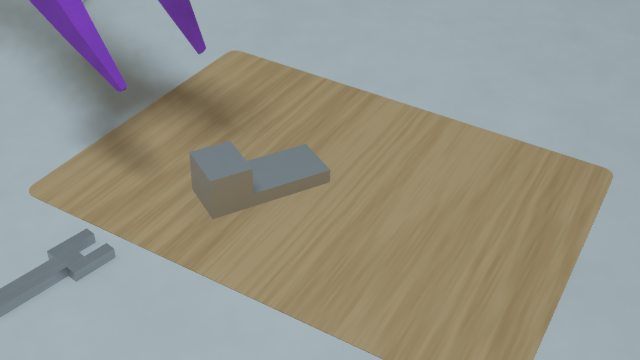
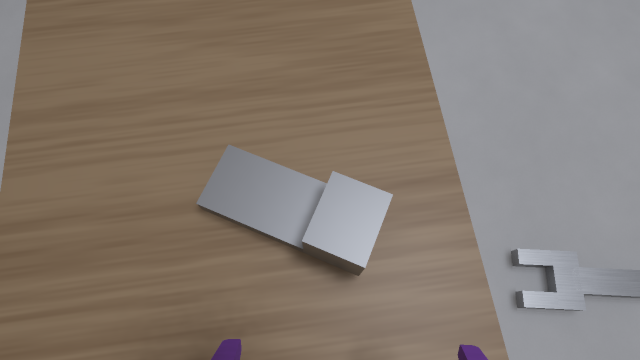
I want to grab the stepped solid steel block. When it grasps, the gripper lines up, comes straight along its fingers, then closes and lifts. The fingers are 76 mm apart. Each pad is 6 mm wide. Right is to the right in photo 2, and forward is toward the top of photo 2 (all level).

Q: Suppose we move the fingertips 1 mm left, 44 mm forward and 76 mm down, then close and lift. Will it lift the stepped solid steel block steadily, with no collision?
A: No.

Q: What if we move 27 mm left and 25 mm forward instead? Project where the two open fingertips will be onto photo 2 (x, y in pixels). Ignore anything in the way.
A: (172, 272) and (377, 277)

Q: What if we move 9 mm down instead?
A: (245, 342) and (450, 348)
